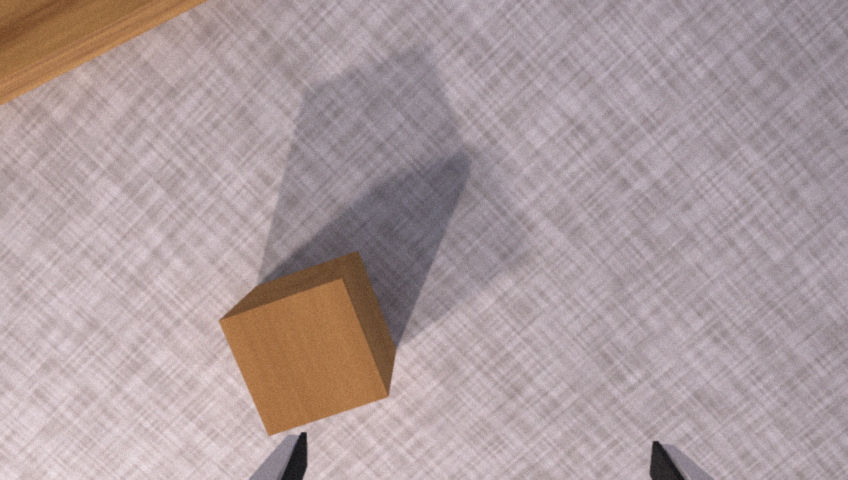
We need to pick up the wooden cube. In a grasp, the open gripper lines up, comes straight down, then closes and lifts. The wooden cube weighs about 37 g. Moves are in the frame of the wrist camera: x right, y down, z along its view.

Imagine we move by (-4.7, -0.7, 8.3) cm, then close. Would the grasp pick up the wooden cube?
Yes.
